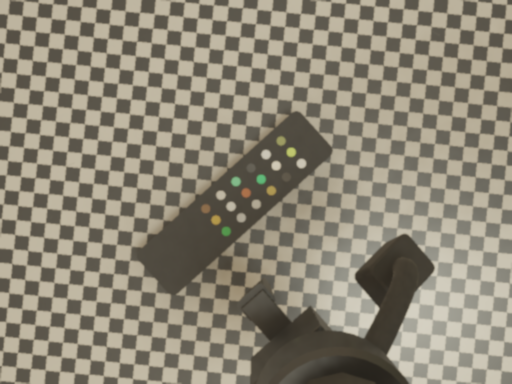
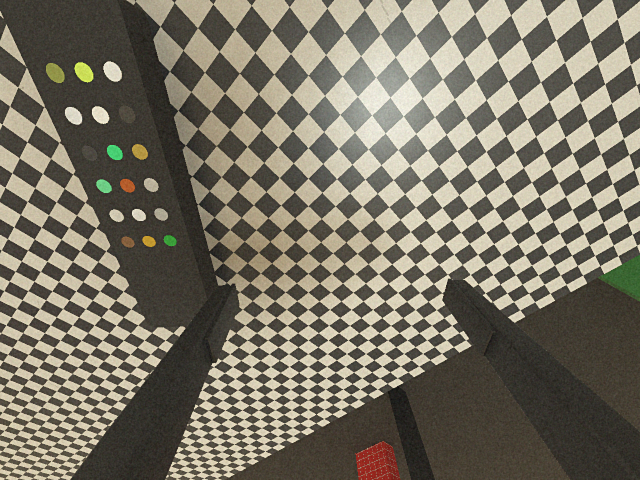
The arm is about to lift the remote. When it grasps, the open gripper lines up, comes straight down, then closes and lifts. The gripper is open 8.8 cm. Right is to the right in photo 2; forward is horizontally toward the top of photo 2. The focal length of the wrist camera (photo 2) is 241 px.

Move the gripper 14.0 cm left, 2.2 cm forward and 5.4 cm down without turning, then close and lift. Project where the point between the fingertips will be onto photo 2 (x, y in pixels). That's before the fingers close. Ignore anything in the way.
[91, 204]

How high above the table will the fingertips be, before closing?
0.7 cm

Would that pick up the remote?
No
